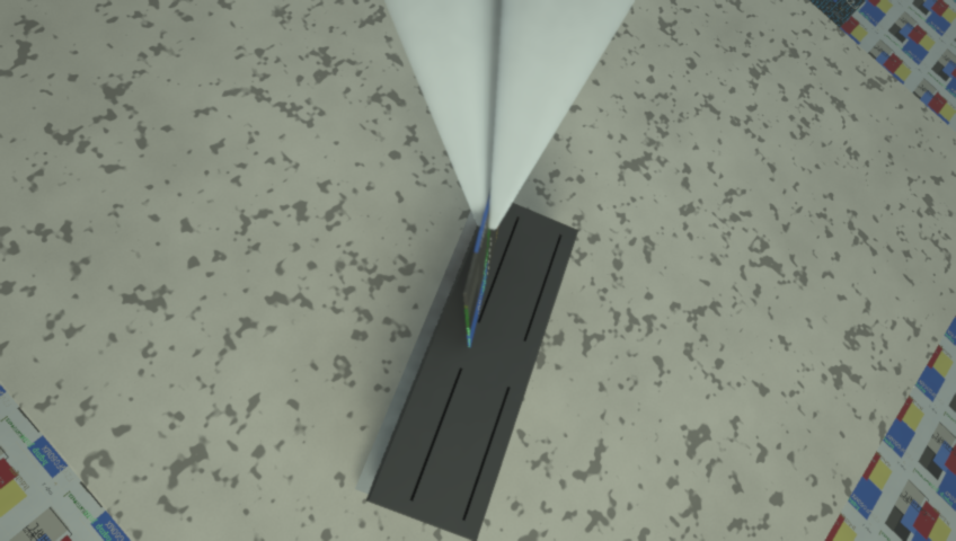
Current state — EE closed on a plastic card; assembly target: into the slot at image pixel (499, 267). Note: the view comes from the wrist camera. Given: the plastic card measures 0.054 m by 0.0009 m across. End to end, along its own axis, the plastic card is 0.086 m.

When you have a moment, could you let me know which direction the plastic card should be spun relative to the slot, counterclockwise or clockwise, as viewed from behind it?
Clockwise
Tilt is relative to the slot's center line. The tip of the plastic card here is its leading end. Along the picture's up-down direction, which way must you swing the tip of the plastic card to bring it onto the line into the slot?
Upward
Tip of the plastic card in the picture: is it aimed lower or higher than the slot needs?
lower
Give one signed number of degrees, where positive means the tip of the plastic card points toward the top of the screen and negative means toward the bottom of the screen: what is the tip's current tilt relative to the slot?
-4
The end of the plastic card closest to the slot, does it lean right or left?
It leans right.
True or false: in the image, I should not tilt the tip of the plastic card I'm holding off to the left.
False
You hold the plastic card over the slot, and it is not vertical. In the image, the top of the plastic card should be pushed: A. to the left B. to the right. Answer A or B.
B
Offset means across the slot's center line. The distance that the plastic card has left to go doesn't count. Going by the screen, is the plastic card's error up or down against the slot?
The error is down on the screen.
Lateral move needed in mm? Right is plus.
8 mm
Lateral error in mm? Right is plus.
-8 mm
